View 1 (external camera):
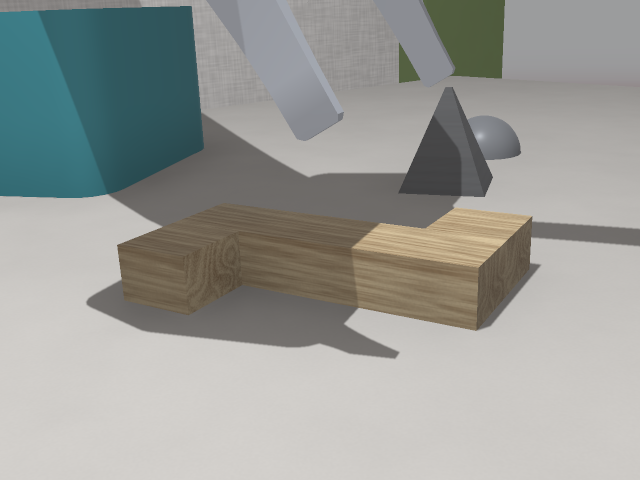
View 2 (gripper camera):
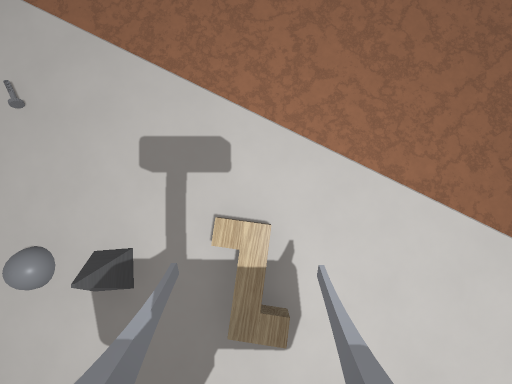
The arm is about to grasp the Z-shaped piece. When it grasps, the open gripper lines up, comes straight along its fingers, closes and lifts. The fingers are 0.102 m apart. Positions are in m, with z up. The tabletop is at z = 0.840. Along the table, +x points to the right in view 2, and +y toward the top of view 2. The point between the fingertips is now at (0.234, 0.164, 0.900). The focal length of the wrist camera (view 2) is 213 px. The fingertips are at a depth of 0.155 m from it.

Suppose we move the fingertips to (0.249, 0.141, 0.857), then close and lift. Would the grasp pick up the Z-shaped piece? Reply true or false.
true
